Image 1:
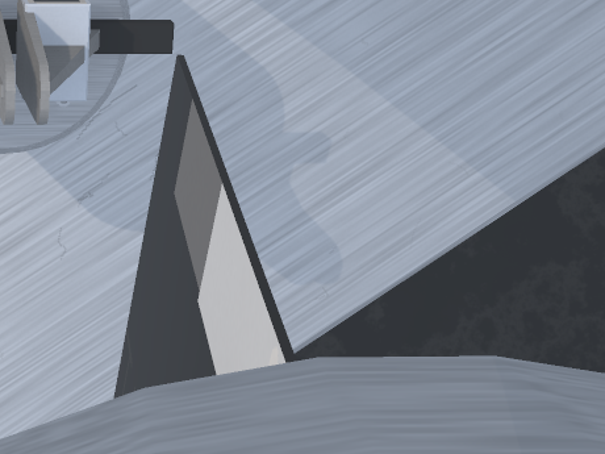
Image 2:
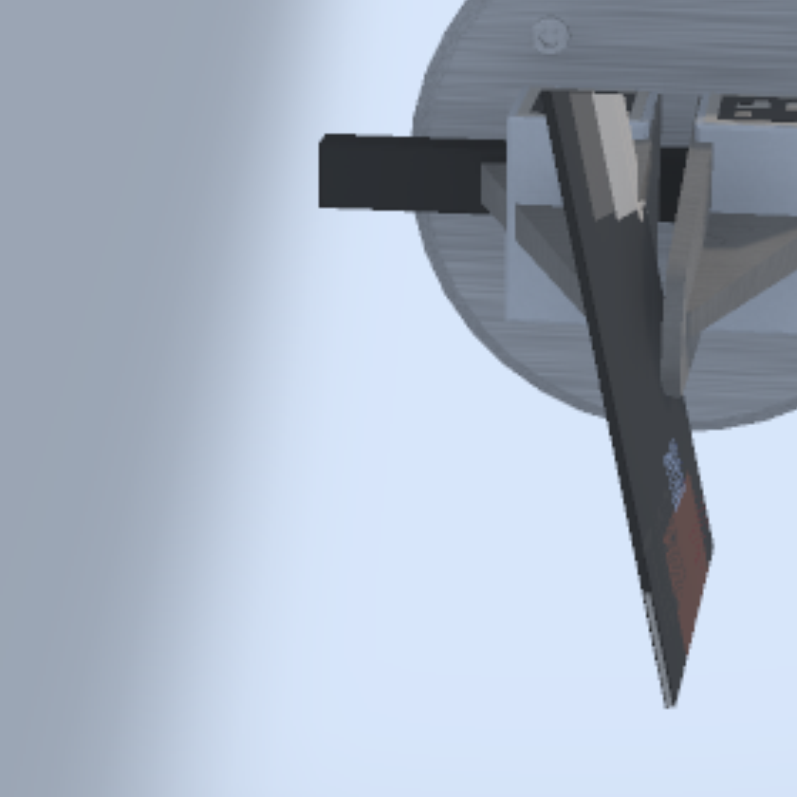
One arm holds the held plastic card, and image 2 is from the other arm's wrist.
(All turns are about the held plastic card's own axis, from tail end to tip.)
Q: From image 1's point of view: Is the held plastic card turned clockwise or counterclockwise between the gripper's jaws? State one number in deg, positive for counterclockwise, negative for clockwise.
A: -14
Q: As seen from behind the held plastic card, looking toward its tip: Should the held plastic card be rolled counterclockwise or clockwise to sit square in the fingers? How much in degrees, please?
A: Counterclockwise, 14 degrees
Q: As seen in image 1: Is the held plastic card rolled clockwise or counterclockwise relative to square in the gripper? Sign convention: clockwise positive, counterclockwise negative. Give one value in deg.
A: 14
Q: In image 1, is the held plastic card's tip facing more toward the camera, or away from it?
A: Away
